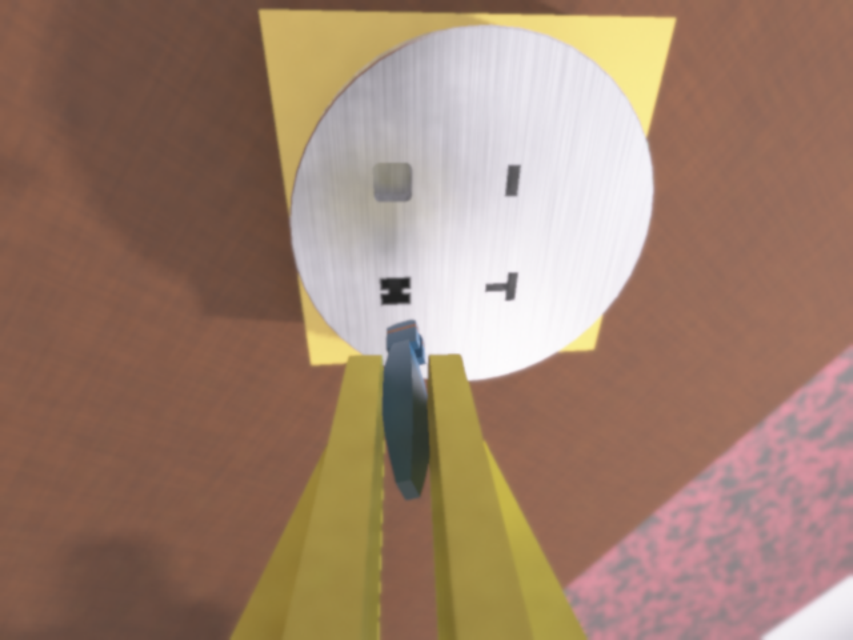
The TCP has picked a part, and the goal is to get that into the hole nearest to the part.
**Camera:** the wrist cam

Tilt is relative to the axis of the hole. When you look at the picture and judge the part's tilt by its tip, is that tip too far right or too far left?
The tip is too far right.

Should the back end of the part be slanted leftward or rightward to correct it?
It should be slanted rightward.

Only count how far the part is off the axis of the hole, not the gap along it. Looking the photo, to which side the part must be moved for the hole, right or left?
Left

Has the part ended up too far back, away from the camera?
No

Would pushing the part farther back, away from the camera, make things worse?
No

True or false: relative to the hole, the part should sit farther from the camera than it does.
True

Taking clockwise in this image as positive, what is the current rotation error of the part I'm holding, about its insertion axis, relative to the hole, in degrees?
-18°

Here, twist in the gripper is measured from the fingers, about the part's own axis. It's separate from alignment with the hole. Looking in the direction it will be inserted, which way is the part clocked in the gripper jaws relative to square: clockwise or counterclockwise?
Counterclockwise

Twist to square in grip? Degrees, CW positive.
+18°

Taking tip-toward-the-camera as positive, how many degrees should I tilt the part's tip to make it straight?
-4 degrees

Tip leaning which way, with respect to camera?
Toward the camera.

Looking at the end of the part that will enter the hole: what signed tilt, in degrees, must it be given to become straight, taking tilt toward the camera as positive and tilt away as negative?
-4°
